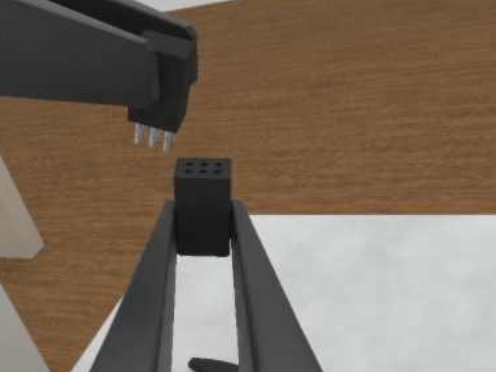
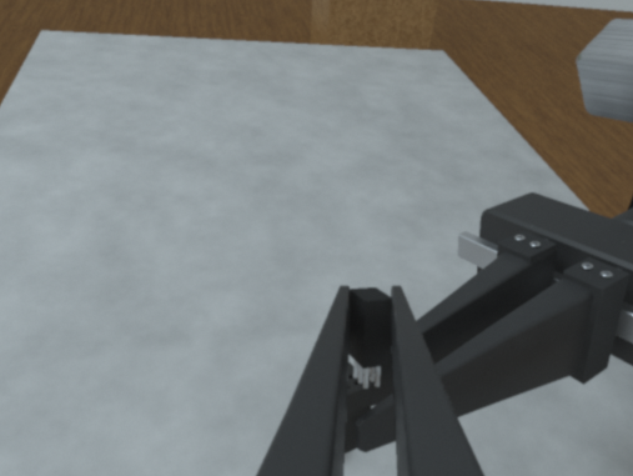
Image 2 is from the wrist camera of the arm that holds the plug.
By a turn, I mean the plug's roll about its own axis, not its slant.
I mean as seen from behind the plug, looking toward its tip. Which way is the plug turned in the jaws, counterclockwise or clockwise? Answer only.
Counterclockwise
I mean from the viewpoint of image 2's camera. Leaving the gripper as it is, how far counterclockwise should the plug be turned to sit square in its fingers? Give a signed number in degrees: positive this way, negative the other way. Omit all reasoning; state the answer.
-23.6
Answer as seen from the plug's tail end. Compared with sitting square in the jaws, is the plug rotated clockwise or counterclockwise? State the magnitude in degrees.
Counterclockwise, 23.6 deg
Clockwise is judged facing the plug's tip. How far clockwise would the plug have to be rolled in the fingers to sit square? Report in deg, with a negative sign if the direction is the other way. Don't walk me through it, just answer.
-23.6
